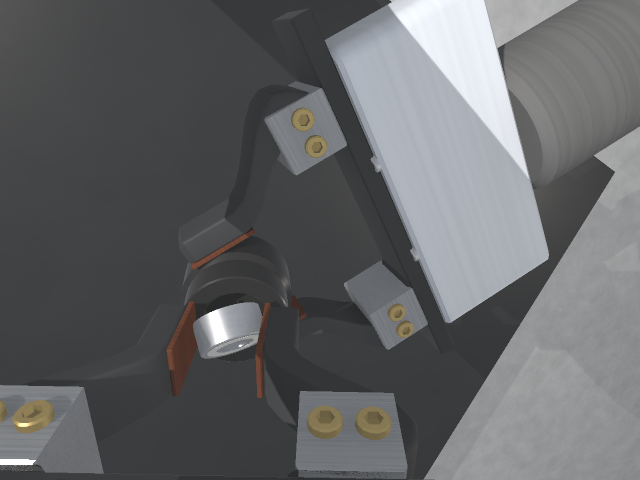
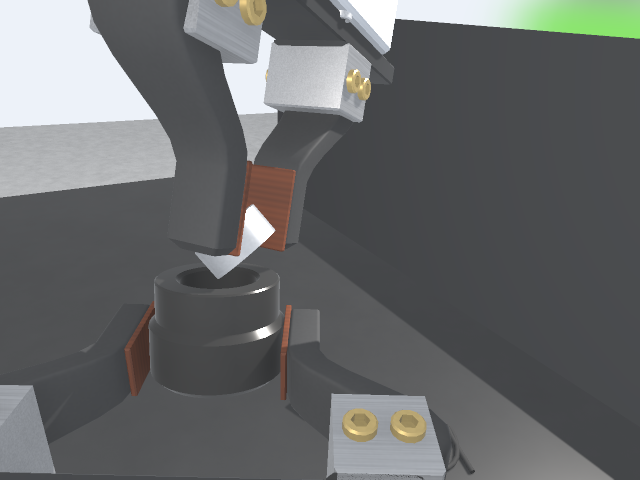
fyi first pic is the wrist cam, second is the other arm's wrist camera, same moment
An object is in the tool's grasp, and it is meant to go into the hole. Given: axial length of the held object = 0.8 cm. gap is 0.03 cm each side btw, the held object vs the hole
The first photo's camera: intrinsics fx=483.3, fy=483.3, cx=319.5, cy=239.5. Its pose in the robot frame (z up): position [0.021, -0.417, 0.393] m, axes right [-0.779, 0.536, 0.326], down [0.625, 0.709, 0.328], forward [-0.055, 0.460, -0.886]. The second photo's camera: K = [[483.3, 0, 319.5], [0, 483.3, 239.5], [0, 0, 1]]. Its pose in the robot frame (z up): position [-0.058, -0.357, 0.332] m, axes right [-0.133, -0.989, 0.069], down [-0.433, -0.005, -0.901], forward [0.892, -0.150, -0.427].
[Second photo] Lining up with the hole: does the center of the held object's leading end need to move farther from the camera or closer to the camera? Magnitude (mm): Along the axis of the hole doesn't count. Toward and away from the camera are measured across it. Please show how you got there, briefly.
The second photo: leading end at x=246, y=254, hole at x=218, y=276
The first photo: leading end at x=226, y=316, hole at x=236, y=321
Let g be the gap along the axis, d the offset away from the second photo's camera, and s the offset to the right in the second photo
s ≈ 6.7 mm
In the second photo it looks 5.2 mm out along the axis: 0.96 g + 0.28 d - 0.01 s = 5.2
In the first photo it looks -2.7 mm across the axis (right is positive): -0.76 d - 0.65 s = -2.7
Solving: g = 6.1 mm, d = -2.2 mm
Final answer: Farther, 2.2 mm
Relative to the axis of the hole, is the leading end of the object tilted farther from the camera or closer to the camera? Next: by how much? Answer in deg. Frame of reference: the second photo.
Closer, 11 degrees
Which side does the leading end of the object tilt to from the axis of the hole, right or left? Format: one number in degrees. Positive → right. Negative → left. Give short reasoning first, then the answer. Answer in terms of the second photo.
Leading end at x=246, y=254
10 mm back along its center line: x=218, y=222
If it were straight, that would be at x=246, y=212
The difference has a component of 28.1 px left
At about 4.32 px/mm, that's 28.1 / 4.32 = 6.5 mm
Its back end leans asin(6.5 / 10) = 41° that way, so its leading end points right
Final answer: 41
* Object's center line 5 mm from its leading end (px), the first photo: x=231, y=334
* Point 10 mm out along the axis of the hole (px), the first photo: x=235, y=345
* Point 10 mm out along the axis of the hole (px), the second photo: x=218, y=236
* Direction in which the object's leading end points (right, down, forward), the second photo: [0.64, 0.76, 0.13]
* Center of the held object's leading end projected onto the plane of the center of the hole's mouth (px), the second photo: x=246, y=278
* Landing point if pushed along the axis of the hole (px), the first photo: x=227, y=302
